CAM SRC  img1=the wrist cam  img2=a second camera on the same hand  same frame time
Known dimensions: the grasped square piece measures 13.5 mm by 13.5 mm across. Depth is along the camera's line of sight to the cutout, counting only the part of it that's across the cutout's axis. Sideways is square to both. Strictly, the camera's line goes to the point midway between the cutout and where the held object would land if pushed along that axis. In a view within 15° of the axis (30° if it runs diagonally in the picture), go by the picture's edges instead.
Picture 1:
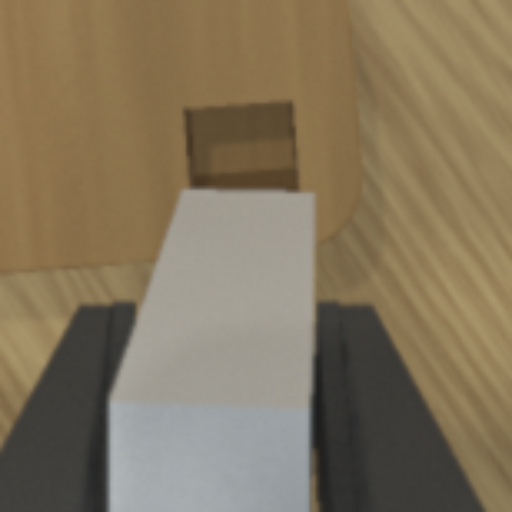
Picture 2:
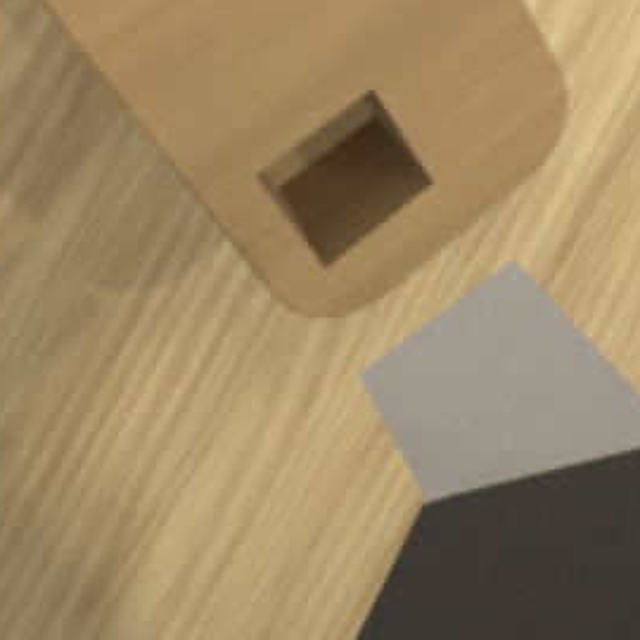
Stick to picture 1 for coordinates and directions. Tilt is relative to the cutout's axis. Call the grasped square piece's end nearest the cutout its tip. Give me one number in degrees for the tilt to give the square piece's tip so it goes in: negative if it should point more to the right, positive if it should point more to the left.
+4°
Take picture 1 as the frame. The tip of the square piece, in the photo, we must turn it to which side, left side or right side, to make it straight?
left
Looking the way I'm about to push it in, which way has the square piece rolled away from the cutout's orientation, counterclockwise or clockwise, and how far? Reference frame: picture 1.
Clockwise, 4°.
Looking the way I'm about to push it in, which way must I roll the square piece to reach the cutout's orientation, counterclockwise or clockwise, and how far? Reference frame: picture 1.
Counterclockwise, 4°.
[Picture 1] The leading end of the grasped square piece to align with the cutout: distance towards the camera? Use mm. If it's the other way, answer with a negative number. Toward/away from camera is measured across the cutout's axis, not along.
1.0
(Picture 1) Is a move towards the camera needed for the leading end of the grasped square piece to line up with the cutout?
Yes
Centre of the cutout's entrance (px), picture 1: [242, 159]
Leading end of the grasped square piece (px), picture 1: [248, 256]
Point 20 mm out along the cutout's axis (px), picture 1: [244, 211]
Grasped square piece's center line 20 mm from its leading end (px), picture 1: [234, 340]
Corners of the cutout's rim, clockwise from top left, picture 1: [183, 108], [293, 100], [301, 209], [191, 217]
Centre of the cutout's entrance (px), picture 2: [348, 179]
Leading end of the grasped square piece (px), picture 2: [475, 379]
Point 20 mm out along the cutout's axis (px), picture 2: [427, 289]
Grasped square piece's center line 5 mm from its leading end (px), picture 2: [504, 421]
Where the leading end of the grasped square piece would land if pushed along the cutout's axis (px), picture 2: [340, 187]
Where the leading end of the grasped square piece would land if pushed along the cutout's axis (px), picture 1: [244, 167]
